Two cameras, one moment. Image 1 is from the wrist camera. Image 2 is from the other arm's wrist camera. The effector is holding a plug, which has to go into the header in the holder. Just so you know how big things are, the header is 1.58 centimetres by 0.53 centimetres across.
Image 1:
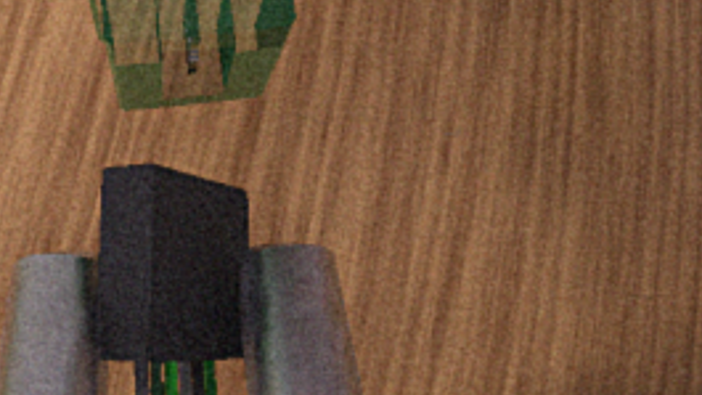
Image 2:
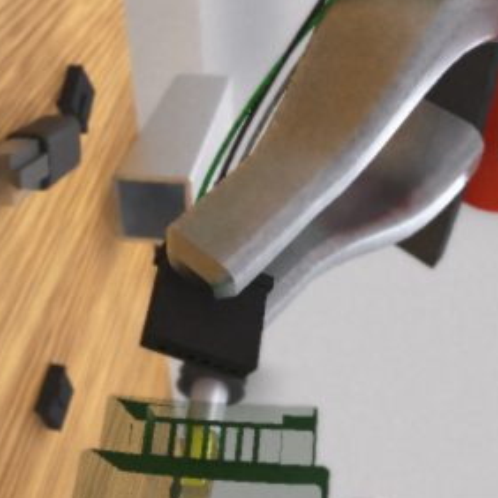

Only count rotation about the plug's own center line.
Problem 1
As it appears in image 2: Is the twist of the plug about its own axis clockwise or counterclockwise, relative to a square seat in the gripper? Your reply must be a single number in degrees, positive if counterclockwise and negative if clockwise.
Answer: -31

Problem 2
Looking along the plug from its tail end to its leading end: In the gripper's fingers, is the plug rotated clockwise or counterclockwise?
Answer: counterclockwise

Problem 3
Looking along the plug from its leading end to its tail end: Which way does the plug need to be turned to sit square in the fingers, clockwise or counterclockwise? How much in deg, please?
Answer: 31° counterclockwise

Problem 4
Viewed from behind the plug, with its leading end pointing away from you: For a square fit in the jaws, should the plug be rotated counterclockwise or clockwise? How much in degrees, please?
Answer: 31° clockwise
